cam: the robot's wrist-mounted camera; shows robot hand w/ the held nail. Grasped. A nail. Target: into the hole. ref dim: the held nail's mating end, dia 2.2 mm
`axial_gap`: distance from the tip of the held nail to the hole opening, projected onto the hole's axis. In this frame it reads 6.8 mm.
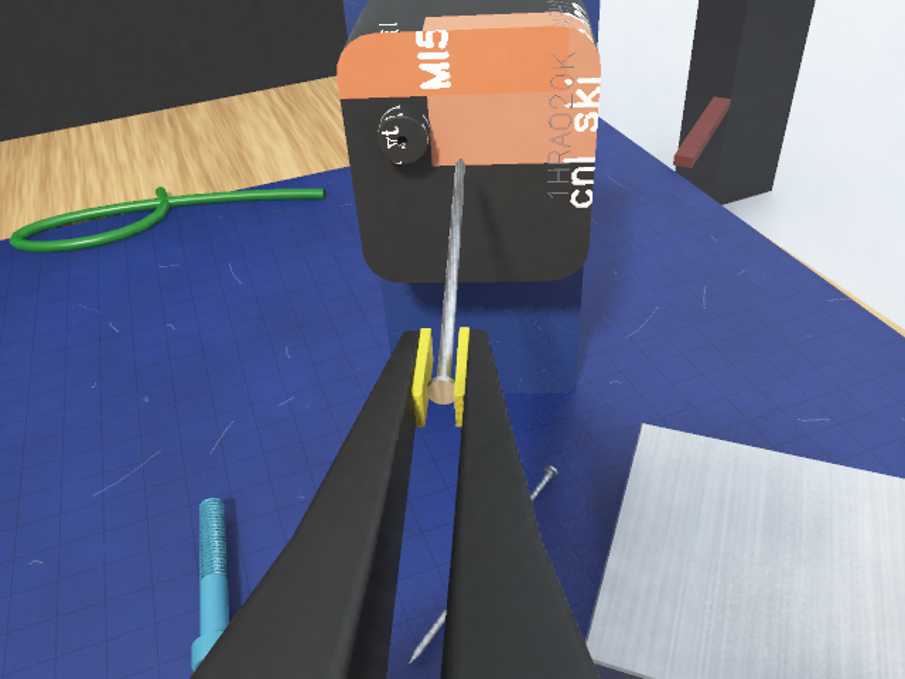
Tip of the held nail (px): [461, 158]
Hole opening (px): [402, 141]
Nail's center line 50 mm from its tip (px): [451, 281]
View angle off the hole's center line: 25.3 degrees
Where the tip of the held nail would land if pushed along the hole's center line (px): [462, 146]
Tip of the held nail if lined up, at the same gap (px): [399, 153]
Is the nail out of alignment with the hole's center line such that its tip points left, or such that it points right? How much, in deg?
Left, 0.3 degrees
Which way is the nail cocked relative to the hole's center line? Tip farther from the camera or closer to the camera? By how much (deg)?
Farther, 0.1 degrees
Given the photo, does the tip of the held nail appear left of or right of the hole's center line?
Right
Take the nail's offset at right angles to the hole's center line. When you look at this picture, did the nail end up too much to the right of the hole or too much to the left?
right
